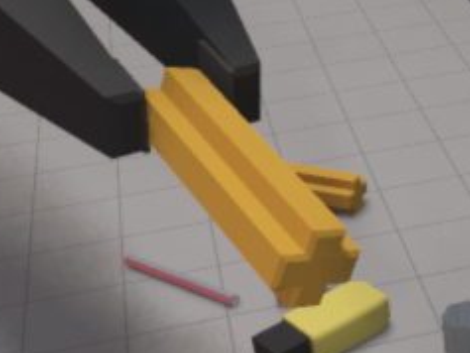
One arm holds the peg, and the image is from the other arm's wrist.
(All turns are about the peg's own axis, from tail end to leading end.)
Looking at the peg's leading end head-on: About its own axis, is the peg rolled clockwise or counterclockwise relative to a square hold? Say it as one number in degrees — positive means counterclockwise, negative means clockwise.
-17
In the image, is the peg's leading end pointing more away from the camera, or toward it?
Toward
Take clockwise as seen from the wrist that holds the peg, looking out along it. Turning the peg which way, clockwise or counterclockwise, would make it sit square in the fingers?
Clockwise
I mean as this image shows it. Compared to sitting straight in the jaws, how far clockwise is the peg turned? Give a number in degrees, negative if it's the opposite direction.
17
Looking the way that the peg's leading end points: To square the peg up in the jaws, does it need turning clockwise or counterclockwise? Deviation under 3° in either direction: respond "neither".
Clockwise
